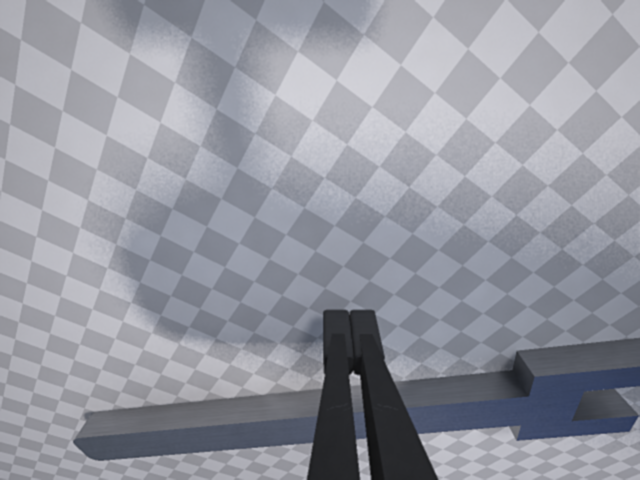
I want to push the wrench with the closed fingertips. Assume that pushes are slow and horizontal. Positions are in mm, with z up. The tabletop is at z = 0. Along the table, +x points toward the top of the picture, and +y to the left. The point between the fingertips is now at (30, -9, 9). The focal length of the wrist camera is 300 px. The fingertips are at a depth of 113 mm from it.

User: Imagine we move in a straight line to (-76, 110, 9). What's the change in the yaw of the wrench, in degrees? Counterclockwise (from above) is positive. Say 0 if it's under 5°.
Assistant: 11

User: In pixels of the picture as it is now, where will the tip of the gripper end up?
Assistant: (123, 460)

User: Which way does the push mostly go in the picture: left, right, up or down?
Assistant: left

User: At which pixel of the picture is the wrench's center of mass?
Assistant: (366, 411)

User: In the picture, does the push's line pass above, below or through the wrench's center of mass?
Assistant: Above it
